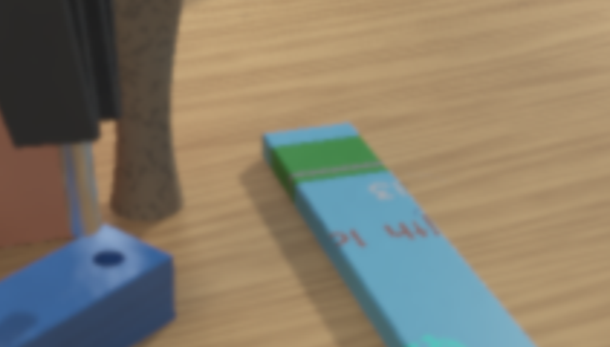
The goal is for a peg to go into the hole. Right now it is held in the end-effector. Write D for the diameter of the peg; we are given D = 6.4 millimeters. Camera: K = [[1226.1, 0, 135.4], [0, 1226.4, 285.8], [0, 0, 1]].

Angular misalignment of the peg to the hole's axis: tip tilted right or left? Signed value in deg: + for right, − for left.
3
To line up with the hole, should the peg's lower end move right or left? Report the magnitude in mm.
4.1 mm right
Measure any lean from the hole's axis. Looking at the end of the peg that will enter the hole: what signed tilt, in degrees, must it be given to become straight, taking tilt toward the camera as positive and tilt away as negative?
6°
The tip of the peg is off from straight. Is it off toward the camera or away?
away
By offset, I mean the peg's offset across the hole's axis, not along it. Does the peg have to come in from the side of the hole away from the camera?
No
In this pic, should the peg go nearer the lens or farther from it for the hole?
Farther
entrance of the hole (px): (108, 258)
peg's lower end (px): (85, 227)
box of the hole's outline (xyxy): [92, 249, 125, 267]
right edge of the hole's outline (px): (125, 257)
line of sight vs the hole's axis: 59°
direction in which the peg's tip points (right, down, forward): [0.08, 0.78, 0.62]
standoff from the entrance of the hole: 9.2 mm
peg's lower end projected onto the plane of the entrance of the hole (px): (88, 267)
